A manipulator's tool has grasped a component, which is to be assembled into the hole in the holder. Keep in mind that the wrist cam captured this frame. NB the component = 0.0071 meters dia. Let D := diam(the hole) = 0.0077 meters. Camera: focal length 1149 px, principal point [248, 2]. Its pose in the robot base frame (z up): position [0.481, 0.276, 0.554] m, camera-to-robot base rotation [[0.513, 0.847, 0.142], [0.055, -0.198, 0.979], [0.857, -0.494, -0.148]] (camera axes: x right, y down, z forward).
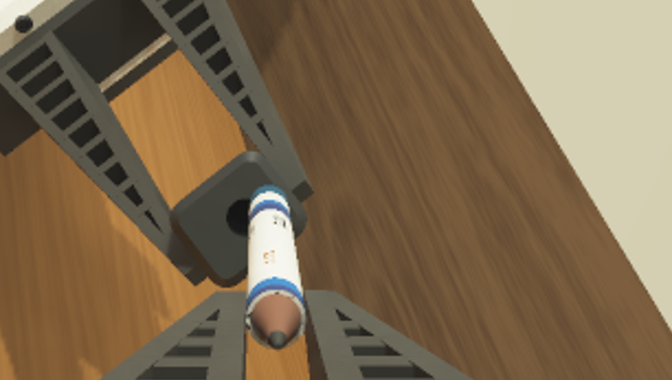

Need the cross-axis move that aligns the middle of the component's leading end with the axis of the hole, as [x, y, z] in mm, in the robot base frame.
[0.9, -1.5, -5.6]
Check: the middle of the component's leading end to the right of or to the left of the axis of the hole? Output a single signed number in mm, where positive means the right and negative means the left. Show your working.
Leading end at [268, 203], hole at [245, 217]
Gap along the axis ≈ 21.3 mm
Pushed straight in, it lands at [266, 198]
Its miss has a component of 21.7 px to the right
Scale that way ≈ 4.91 px/mm
Offset = 21.7 / 4.91 = 4.4 mm
Answer: 4.4
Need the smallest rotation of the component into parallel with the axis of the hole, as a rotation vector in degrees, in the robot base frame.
[-4, 0, -6]
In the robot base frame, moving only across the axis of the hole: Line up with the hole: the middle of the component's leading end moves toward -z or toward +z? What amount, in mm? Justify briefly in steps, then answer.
Move to the right ≈ -4.4 mm, along [0.51, 0.05, 0.86]
Move toward the bottom of the picture ≈ 3.9 mm, along [0.82, -0.32, -0.47]
z: -4.4 × 0.86 + 3.9 × -0.47 = -5.6 mm
Answer: 5.6 mm -z
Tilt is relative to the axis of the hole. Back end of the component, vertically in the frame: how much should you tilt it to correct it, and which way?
7°, up
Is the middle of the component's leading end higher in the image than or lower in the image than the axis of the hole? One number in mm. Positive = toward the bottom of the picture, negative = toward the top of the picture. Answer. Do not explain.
-3.9
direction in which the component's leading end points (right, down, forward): [0.01, 0.00, 1.00]
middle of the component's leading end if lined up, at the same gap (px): [244, 224]
